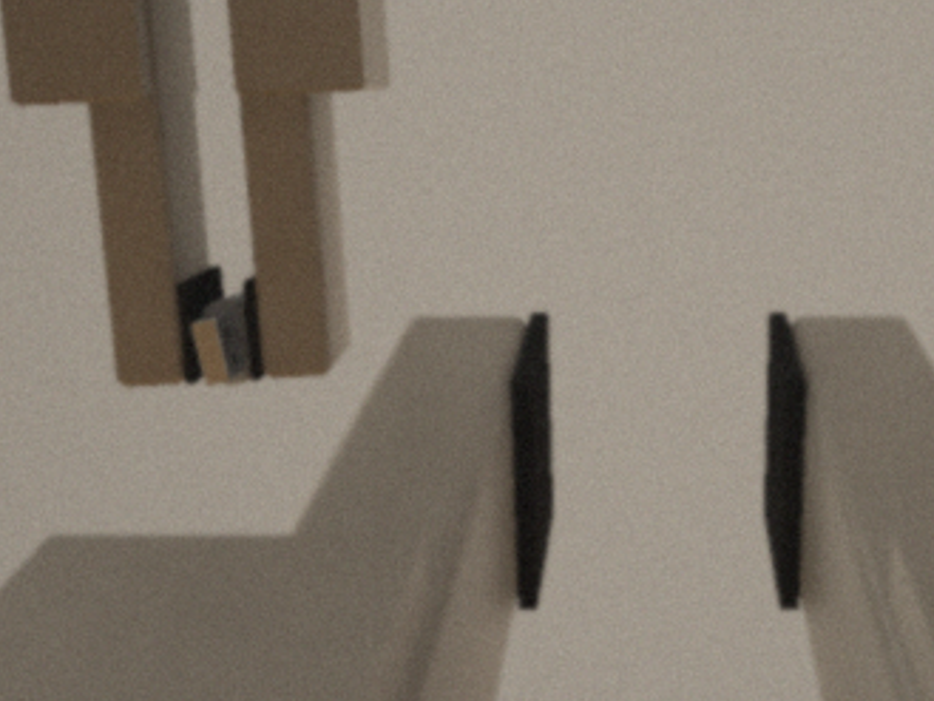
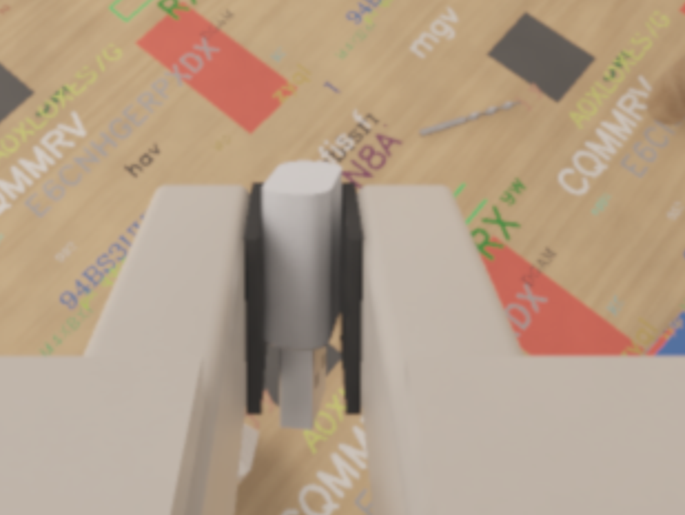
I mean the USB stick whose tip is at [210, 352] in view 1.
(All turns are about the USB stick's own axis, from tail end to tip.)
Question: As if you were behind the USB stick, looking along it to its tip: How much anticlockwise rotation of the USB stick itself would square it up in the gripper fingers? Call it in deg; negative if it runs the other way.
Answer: 9.7
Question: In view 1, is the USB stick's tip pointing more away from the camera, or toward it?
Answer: toward
